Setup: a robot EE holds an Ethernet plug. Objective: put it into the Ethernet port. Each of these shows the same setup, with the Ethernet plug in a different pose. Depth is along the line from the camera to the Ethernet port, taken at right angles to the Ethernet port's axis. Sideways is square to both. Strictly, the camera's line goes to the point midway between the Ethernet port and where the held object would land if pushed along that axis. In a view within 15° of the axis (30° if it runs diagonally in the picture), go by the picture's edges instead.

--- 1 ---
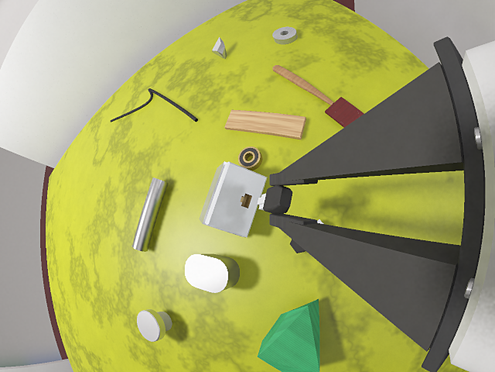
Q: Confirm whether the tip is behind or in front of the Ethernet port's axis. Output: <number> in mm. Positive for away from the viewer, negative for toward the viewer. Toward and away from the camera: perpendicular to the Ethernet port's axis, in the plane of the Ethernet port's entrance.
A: 5.3
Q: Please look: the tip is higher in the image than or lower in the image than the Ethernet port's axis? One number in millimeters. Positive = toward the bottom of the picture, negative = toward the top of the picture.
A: 0.9
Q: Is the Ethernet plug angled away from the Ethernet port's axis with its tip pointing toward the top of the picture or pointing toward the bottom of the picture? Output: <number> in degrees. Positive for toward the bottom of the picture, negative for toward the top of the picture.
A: 7
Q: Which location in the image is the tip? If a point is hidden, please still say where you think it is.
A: (264,203)
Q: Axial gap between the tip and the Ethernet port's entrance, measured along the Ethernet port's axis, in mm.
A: Hard to tell at this size: roughly 27 to 47 mm. A closer look would help.

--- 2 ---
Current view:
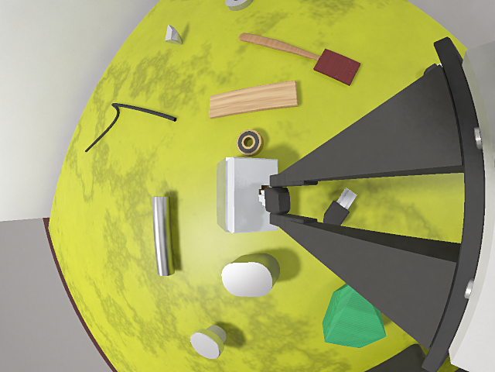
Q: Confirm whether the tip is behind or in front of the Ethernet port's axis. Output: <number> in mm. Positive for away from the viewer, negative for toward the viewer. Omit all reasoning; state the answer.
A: -1.6
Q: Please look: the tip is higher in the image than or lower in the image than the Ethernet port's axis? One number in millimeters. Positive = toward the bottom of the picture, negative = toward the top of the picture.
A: 3.6
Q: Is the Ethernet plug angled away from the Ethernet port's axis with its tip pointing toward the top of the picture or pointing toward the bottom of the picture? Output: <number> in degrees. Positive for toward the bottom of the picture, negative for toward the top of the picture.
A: -3
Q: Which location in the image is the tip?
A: (265,197)
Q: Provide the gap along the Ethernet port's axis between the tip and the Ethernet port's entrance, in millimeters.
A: 4.5

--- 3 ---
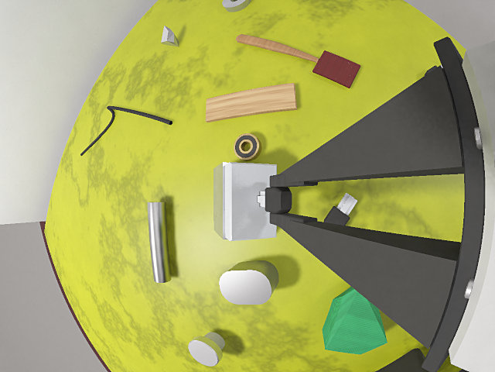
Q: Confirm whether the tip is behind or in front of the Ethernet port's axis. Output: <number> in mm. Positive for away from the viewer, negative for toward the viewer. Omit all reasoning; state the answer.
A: 0.0
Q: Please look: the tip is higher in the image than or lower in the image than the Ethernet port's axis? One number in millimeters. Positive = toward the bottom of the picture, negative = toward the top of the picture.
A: 0.0
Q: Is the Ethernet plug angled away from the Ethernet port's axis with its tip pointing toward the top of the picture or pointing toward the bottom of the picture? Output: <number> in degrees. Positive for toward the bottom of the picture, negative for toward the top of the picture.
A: 0
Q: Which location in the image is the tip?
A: (263,198)
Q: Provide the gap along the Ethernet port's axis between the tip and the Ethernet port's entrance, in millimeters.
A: 0.2

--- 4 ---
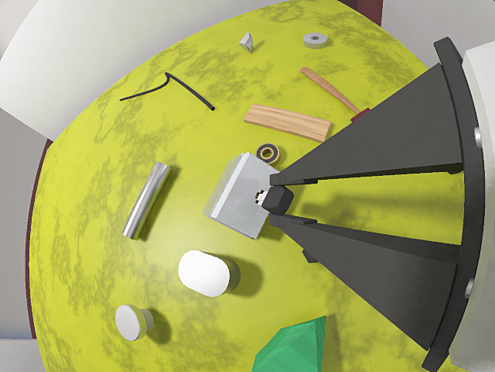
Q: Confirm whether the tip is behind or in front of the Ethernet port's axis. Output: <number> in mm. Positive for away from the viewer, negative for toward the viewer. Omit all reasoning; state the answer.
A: -1.1
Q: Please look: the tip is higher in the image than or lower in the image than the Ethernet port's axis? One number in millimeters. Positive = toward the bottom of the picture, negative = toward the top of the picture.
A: 1.6
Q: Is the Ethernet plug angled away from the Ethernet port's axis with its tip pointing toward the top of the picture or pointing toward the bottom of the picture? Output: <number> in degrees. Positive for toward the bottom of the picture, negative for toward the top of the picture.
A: 2
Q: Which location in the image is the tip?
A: (263,200)
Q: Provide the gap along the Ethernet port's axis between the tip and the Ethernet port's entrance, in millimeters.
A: 6.4

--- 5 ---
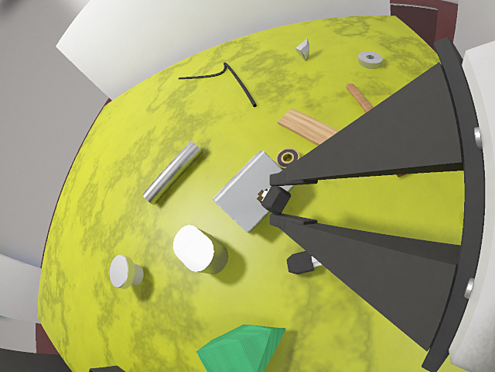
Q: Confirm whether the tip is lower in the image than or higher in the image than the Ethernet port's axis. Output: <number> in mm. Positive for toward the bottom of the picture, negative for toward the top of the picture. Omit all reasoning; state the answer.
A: -0.8
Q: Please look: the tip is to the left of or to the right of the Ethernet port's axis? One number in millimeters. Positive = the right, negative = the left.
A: 1.3
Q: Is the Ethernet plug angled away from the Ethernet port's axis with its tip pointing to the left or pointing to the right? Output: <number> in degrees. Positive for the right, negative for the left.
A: 1
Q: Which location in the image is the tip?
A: (268,196)
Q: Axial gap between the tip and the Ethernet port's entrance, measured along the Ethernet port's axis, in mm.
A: Hard to tell from nearly end-on: roughly 10 to 28 mm. A side view would help.

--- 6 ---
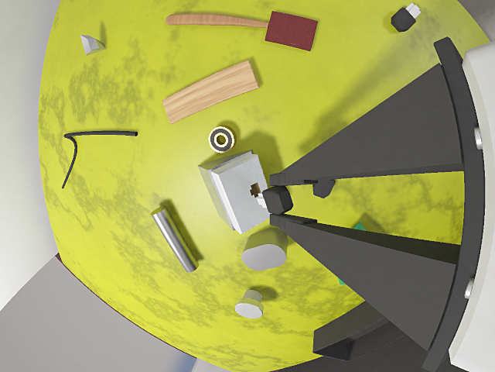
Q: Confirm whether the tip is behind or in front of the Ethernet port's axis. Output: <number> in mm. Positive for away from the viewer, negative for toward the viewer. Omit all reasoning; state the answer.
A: -1.1
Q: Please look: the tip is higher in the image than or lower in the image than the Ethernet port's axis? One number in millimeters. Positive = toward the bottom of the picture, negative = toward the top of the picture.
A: 4.0
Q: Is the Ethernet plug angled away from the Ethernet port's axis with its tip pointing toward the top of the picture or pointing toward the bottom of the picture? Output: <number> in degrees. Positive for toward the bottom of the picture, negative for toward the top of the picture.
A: 9
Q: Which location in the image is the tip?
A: (263,198)
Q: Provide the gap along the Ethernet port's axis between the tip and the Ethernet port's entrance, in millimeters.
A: 18.7

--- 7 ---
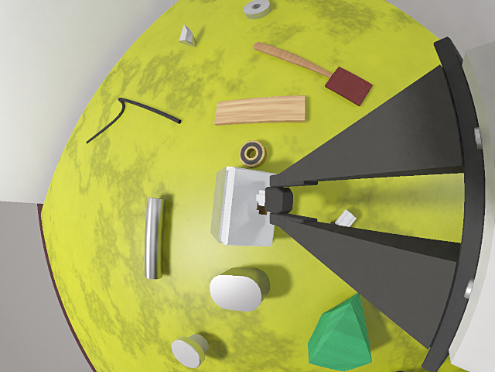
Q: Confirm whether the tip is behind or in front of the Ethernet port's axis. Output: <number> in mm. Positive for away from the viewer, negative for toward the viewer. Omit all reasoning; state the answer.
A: -2.0
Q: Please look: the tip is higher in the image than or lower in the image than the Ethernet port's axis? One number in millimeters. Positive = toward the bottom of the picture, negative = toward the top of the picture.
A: -7.3
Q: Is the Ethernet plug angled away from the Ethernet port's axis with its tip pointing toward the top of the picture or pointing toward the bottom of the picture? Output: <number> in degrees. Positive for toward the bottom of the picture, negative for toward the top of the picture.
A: -3
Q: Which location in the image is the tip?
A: (262,197)
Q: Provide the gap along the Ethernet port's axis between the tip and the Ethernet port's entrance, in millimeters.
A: 0.6

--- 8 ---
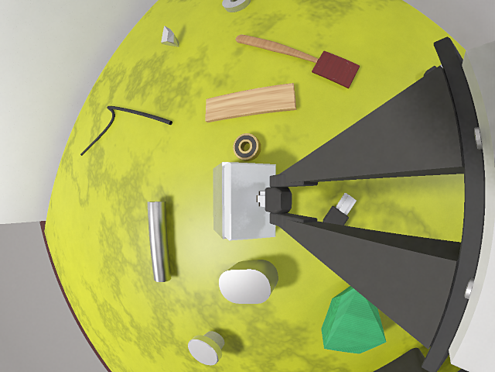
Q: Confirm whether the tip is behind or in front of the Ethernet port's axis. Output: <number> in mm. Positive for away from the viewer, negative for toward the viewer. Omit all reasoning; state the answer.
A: 0.1
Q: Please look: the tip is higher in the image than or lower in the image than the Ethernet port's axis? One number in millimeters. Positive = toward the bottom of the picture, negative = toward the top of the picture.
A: 0.1
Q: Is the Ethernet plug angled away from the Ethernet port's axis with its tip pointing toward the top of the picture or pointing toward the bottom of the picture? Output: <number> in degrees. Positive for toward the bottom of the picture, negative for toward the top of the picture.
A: 0
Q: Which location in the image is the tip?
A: (263,198)
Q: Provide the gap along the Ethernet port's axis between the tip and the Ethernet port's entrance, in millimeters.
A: 1.3
